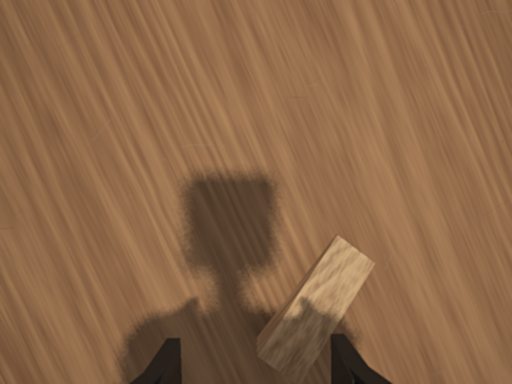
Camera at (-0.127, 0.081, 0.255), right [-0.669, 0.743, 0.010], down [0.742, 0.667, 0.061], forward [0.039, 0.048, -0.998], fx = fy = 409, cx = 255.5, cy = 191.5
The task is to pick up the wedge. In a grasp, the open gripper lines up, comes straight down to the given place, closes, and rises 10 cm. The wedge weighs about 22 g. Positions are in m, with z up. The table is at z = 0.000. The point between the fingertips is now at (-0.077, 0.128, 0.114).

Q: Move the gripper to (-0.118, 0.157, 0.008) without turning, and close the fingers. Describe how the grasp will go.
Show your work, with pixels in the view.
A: Open fingertips: (291, 261) and (377, 259)
Their height above the table: 0.008 m
Way in: clear.
The fingers overlap it by 0.003 m from their tips.
They meet a corner or a slope.
That's too steep for friction to hold.
Answer: It slips out of the fingers as they lift.
